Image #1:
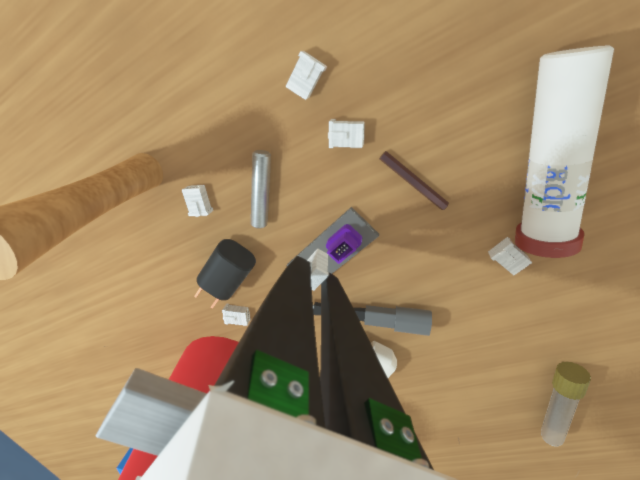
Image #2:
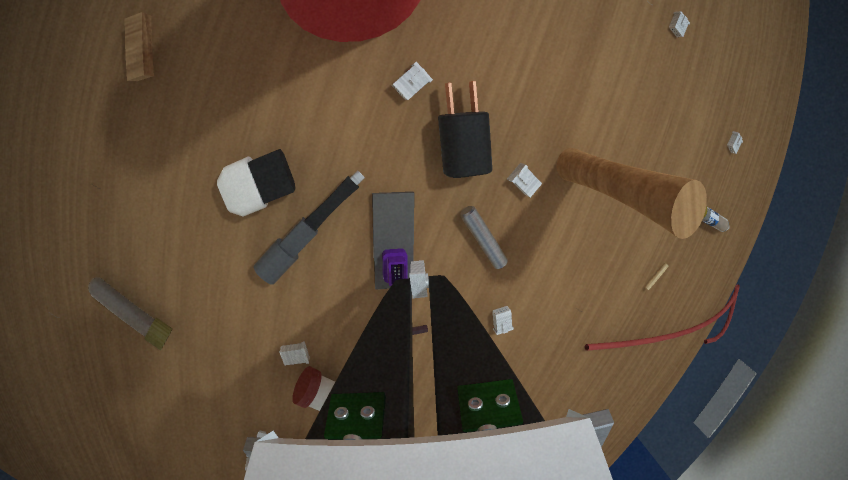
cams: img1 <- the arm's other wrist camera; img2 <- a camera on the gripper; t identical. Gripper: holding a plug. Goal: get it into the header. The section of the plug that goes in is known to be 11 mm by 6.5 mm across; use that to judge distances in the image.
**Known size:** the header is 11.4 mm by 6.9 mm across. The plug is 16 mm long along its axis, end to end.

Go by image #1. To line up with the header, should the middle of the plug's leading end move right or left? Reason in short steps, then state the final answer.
Leading end at (316, 257), header at (341, 251)
Gap along the axis ≈ 11.0 mm
Pushed straight in, it lands at (321, 247)
Its miss has a component of 20.6 px left
Scale that way ≈ 1.86 px/mm
Offset = 20.6 / 1.86 = 11.1 mm
Answer: right
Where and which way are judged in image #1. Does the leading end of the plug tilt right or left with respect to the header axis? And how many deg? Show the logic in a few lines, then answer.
Leading end at (316, 257)
10 mm back along its center line: (315, 270)
If it were straight, that would be at (312, 268)
The difference has a component of 3.6 px right
At about 2.05 px/mm, that's 3.6 / 2.05 = 1.8 mm
Its back end leans asin(1.8 / 10) = 10° that way, so its leading end points left
Answer: left, 10°
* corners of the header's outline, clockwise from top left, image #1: (329, 253), (344, 240), (353, 249), (338, 261)
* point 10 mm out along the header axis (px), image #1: (338, 261)
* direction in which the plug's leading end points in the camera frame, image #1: [0.05, -0.60, 0.80]
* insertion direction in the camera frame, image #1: [0.19, -0.47, 0.86]
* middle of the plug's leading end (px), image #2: (418, 270)
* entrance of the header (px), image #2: (397, 273)
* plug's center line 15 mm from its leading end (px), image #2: (418, 284)
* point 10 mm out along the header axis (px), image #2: (400, 282)
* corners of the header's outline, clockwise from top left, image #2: (391, 264), (404, 263), (404, 282), (391, 283)
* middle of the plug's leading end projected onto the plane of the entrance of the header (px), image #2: (414, 261)
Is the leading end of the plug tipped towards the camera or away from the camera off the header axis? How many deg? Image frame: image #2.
away, 4°
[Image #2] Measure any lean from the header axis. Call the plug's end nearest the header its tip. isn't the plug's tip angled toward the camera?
no
